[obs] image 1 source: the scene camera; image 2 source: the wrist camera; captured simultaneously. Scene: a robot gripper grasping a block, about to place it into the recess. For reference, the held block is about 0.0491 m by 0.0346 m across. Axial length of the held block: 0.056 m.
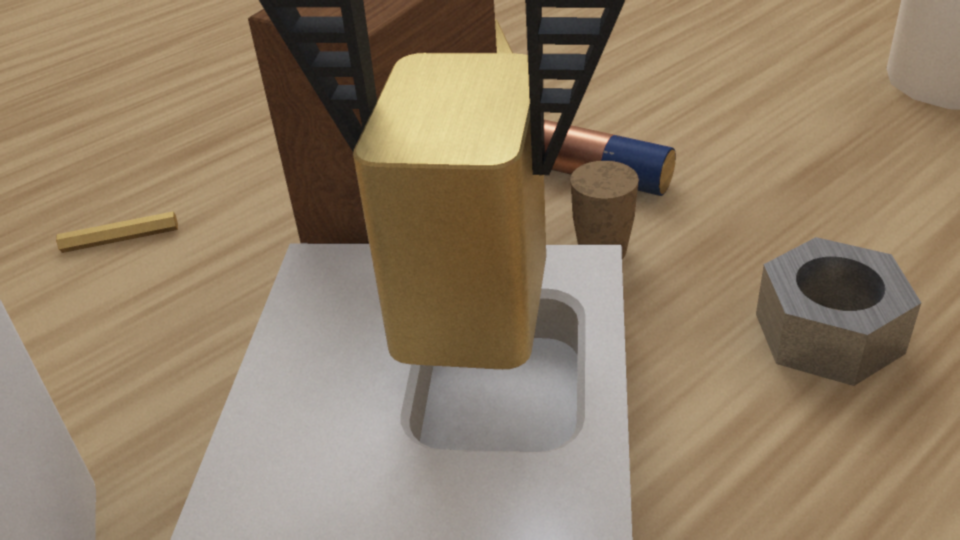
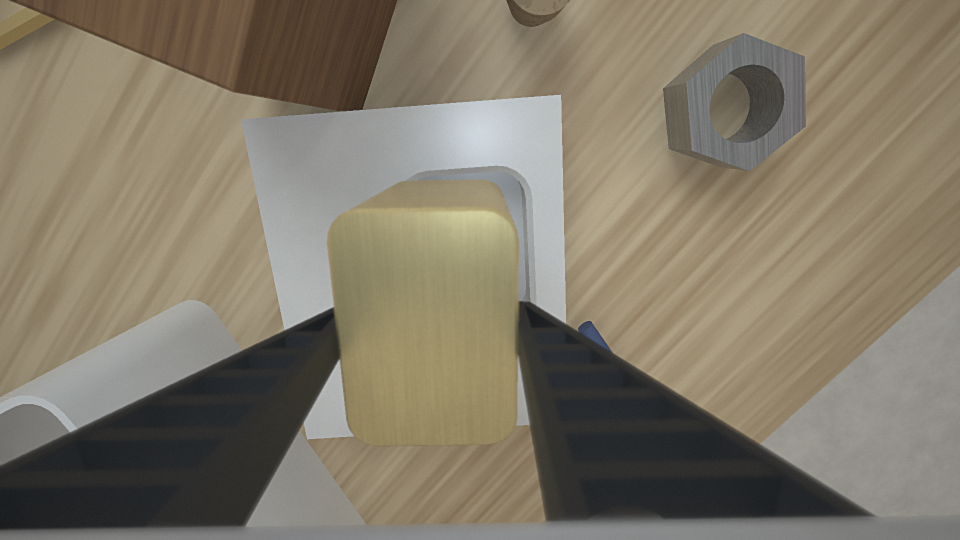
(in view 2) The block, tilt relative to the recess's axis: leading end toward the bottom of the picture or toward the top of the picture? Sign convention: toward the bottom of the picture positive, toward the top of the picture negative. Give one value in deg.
0
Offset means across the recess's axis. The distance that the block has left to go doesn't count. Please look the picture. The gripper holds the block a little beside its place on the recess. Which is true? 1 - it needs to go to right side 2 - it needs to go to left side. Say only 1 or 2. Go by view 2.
1
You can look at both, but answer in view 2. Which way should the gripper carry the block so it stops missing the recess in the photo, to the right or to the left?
It should carry it to the right.
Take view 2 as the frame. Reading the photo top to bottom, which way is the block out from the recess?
Toward the top
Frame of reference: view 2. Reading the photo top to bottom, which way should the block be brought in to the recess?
Toward the bottom
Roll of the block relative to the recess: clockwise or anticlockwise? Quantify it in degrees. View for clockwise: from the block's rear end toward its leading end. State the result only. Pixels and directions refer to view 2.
3 degrees clockwise
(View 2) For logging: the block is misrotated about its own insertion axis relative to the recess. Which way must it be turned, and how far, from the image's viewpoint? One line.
counterclockwise 3 degrees
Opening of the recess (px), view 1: (497, 362)
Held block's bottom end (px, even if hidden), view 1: (471, 300)
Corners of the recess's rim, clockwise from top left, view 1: (433, 291), (578, 293), (576, 447), (402, 442)
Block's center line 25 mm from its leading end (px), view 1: (463, 220)
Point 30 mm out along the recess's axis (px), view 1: (490, 273)
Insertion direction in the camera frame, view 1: [0.06, 0.77, 0.63]
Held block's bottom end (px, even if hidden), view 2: (447, 260)
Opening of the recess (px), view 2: (468, 256)
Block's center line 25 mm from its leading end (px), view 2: (440, 286)
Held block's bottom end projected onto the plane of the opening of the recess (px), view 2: (450, 247)
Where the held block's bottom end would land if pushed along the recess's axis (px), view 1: (476, 351)
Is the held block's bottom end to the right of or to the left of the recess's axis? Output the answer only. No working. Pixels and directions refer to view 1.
Left
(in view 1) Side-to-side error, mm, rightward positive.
-5.3 mm
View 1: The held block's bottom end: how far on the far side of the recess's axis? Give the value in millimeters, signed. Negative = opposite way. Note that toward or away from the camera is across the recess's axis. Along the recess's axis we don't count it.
4.6
